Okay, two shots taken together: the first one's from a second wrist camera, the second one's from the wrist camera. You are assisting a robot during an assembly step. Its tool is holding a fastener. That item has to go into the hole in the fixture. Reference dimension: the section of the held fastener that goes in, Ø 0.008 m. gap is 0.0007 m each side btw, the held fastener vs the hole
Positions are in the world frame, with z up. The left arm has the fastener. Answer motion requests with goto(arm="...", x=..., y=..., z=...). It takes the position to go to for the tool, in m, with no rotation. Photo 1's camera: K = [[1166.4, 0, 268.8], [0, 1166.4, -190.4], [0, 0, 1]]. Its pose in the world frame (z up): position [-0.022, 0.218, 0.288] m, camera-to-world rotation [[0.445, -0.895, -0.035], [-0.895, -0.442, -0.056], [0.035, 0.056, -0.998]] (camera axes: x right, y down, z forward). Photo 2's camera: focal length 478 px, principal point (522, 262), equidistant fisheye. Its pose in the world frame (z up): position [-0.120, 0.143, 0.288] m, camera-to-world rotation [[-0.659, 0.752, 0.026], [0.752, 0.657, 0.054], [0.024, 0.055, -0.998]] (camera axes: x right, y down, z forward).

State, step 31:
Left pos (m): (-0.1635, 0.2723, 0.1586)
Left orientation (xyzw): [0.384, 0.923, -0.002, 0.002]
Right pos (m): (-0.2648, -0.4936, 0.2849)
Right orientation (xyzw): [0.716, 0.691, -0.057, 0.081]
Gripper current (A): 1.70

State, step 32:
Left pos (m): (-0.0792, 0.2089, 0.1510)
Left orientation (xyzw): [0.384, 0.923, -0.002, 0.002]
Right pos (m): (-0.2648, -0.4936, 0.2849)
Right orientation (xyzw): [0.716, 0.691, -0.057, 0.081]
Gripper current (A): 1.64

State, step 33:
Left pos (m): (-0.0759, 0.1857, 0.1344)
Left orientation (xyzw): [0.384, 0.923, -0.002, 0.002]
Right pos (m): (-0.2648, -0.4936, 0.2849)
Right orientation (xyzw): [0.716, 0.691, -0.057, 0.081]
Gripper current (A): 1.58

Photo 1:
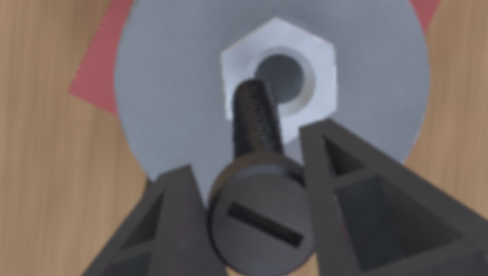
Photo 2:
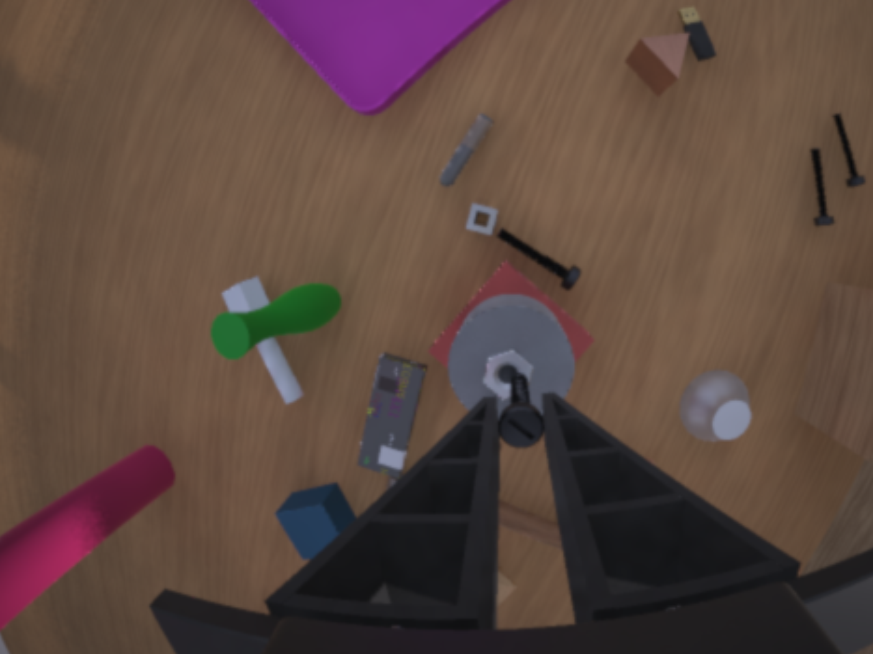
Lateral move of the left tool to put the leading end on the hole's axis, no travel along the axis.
goto(arm="left", x=-0.0730, y=0.1818, z=0.1344)
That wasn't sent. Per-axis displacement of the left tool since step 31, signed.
(0.0876, -0.0866, -0.0242)
